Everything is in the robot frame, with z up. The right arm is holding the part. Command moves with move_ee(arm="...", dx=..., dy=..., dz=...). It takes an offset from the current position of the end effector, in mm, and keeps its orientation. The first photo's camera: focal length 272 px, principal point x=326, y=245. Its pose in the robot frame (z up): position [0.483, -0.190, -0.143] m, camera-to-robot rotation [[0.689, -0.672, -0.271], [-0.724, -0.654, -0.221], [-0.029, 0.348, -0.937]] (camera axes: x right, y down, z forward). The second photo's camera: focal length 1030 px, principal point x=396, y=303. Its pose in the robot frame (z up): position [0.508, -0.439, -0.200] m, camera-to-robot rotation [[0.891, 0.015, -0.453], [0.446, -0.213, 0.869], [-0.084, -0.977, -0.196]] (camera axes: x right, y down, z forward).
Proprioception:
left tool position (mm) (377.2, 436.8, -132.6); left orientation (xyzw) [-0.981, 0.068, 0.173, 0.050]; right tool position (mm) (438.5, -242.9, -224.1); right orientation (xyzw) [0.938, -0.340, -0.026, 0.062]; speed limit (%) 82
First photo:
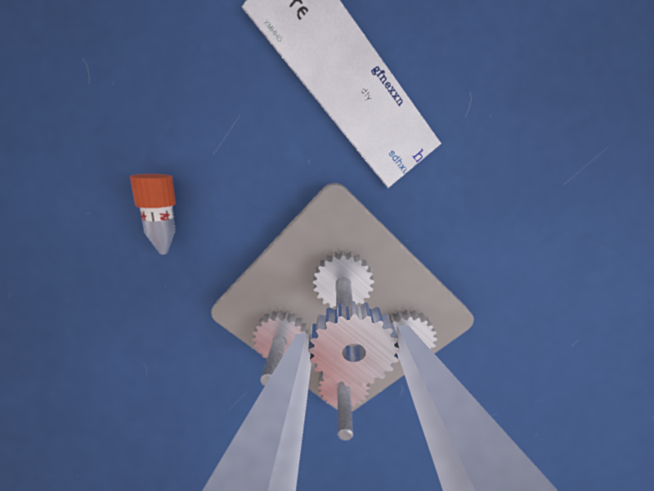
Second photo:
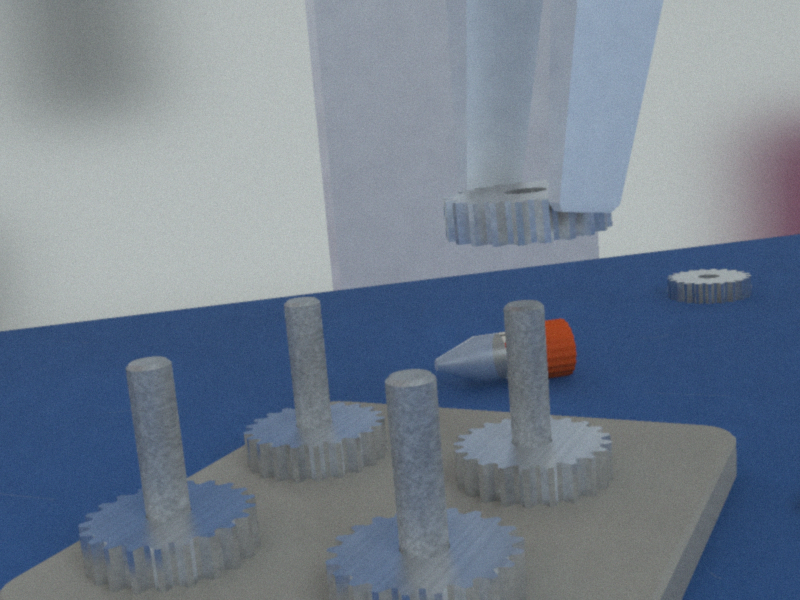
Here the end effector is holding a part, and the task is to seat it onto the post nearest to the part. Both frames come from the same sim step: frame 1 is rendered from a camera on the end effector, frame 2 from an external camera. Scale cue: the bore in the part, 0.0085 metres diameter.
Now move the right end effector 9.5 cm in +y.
move_ee(arm="right", dx=0.0, dy=95.0, dz=0.0)
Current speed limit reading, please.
82%
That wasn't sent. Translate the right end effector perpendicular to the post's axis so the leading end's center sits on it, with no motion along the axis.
move_ee(arm="right", dx=-2.3, dy=0.9, dz=0.0)
